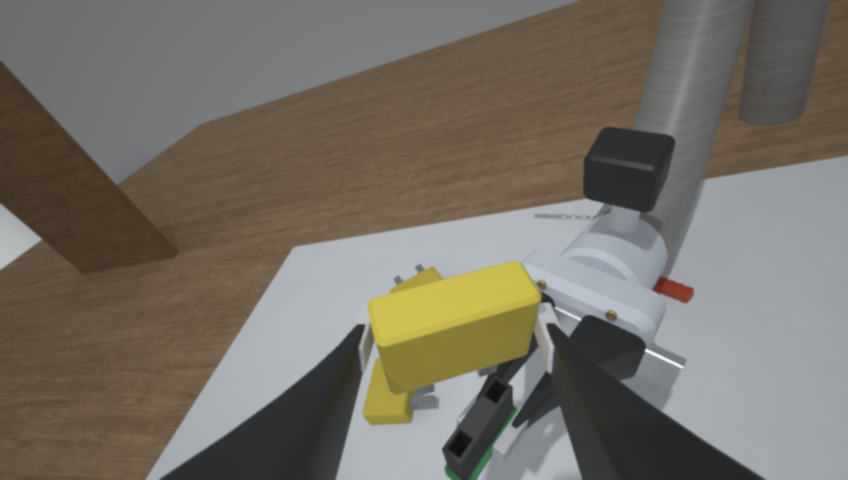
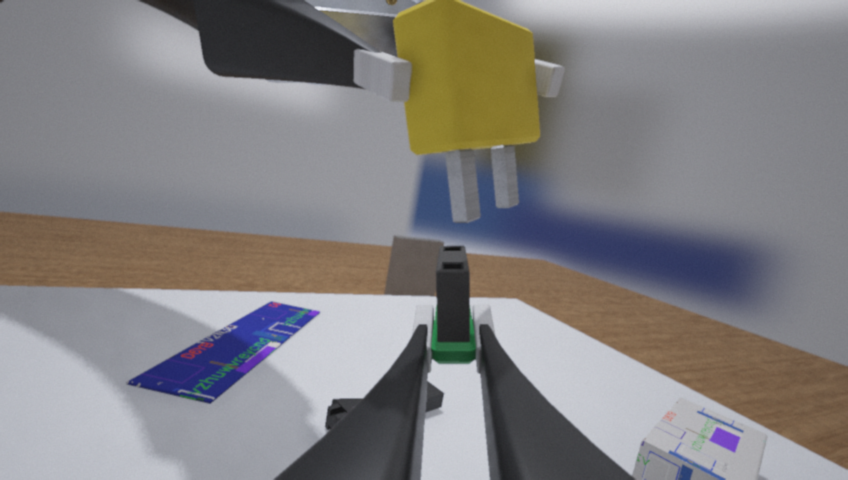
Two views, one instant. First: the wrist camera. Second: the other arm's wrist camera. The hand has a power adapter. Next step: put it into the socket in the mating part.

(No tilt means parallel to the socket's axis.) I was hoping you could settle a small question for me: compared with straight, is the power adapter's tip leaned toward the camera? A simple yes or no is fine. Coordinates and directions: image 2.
No
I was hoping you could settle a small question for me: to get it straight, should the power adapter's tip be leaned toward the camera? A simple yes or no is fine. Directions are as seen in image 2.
Yes
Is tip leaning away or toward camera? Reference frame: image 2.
away
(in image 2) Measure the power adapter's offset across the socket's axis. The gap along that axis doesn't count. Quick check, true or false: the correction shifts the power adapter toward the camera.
False
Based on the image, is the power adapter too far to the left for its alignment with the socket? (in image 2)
No
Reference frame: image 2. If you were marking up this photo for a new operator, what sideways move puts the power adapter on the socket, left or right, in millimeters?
Left, 10.0 mm
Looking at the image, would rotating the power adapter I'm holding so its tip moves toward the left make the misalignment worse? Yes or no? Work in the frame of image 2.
No
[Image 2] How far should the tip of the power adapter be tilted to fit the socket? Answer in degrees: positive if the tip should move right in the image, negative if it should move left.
-6°
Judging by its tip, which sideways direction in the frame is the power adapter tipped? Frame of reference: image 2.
Right
